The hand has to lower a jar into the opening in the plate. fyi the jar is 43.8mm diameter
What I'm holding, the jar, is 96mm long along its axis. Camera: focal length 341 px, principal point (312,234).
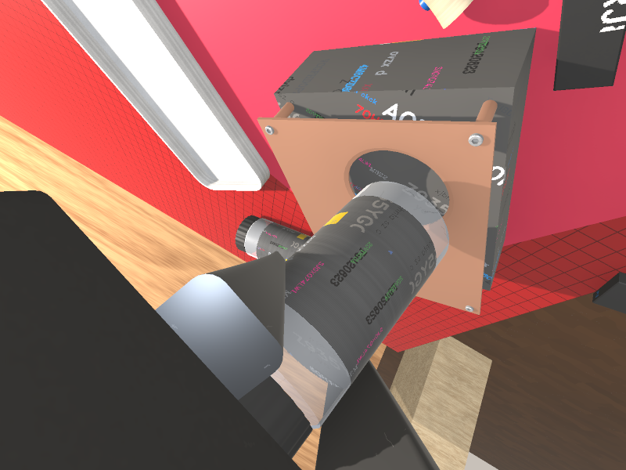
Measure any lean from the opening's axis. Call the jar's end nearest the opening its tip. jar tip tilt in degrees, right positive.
12
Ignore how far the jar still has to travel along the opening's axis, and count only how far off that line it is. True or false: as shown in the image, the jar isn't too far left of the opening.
True
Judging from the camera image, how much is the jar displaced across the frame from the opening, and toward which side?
8 mm toward the right
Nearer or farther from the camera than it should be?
nearer
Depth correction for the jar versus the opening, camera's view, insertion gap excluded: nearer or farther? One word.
farther
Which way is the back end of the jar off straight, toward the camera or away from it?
Toward the camera, by 5°.
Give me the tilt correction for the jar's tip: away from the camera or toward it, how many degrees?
Toward the camera, 5°
